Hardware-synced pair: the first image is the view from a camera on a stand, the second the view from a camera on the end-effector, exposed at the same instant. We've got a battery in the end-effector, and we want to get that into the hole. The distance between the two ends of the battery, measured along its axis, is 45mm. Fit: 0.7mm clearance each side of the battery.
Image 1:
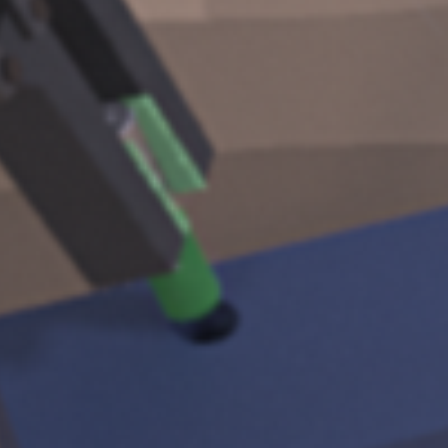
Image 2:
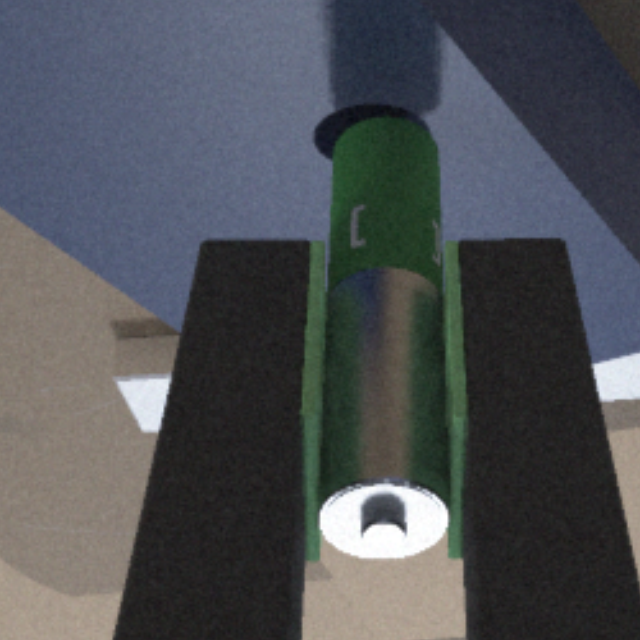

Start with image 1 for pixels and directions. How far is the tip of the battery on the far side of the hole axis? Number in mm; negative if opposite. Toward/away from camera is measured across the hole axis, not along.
+2.0
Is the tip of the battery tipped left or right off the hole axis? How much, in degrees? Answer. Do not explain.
15.2 deg right
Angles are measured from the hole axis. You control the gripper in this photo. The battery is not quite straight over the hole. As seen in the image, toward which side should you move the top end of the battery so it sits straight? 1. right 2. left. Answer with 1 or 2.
1
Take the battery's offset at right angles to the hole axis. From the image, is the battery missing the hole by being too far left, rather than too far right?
Yes
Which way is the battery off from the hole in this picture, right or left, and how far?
Left, 2.0 mm
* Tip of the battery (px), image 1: (192, 300)
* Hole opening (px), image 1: (205, 321)
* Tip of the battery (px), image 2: (386, 154)
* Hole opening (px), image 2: (372, 137)
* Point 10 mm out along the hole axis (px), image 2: (373, 222)
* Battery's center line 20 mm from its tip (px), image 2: (385, 301)
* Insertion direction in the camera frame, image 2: [-0.06, -0.83, 0.56]
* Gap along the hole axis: 3.7 mm
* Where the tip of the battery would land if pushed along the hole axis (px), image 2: (385, 123)
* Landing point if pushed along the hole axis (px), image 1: (193, 314)
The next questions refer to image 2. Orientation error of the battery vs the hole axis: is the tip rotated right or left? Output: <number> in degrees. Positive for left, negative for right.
-1.0
